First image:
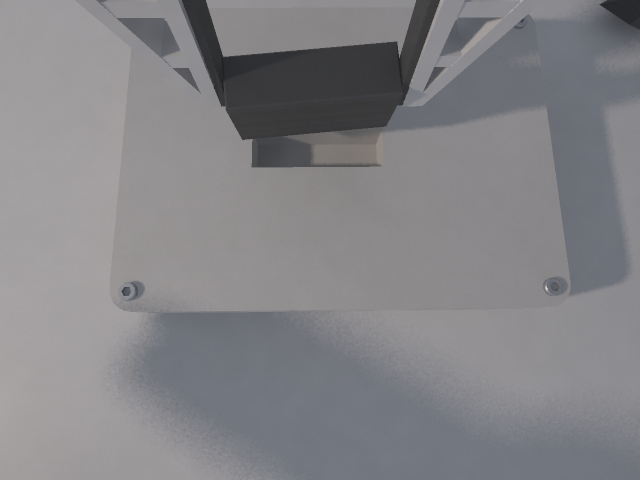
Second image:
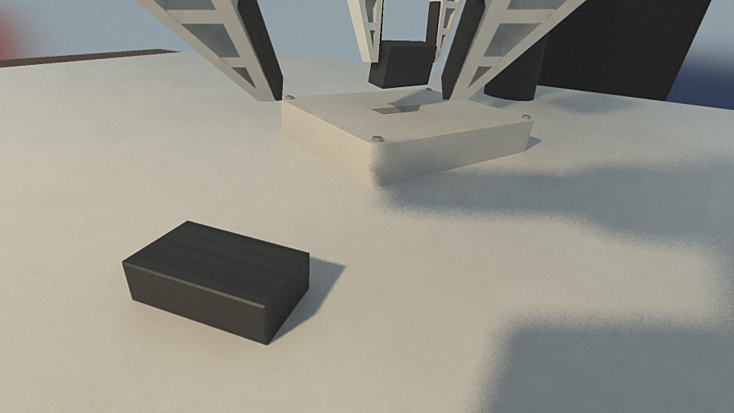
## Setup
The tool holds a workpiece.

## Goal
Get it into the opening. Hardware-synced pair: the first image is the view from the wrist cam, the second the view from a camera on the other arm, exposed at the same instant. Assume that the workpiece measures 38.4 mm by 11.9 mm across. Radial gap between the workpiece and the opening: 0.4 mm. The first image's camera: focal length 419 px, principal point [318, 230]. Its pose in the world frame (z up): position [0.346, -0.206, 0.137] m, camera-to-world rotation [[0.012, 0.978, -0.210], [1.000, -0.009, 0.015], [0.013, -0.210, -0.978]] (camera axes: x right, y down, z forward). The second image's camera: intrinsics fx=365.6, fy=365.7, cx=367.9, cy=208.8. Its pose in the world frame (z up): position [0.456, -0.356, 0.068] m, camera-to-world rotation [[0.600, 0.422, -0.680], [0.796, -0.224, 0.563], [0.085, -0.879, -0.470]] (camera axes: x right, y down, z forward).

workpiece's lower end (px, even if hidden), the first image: [312, 112]
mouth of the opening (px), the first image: [317, 147]
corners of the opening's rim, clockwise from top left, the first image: [252, 127], [382, 127], [383, 166], [251, 167]
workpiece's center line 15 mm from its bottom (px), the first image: [312, 88]
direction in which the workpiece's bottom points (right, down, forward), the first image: [-0.02, 0.08, 1.00]
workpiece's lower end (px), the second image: [399, 83]
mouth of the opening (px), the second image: [402, 109]
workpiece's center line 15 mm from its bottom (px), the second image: [404, 56]
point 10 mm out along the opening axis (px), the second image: [404, 92]
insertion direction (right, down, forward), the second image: [-0.08, 0.88, 0.47]
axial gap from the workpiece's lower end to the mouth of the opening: 14.0 mm
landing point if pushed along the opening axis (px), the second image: [396, 107]
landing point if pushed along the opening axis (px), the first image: [312, 134]

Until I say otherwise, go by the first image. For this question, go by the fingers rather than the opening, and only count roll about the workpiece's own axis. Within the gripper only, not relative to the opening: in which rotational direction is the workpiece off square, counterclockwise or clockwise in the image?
Counterclockwise

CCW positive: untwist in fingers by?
-5°

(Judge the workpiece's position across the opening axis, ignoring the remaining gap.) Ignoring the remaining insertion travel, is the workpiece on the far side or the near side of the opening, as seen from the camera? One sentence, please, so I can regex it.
It is on the far side.

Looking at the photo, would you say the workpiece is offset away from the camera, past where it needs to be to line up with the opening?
Yes

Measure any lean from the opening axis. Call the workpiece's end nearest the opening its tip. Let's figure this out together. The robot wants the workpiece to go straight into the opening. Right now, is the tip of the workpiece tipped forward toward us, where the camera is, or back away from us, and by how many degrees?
Back away from us, 7 degrees.

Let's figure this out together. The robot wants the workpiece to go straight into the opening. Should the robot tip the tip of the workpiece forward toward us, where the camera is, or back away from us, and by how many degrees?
Forward toward us, 7 degrees.

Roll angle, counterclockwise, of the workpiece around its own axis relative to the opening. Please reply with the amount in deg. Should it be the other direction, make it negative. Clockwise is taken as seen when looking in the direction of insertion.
5

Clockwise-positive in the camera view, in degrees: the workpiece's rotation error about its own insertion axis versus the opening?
-5°

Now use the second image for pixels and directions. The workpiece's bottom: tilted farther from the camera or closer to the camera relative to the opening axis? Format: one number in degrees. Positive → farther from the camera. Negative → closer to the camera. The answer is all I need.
5

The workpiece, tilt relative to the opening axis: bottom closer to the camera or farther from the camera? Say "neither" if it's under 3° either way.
farther
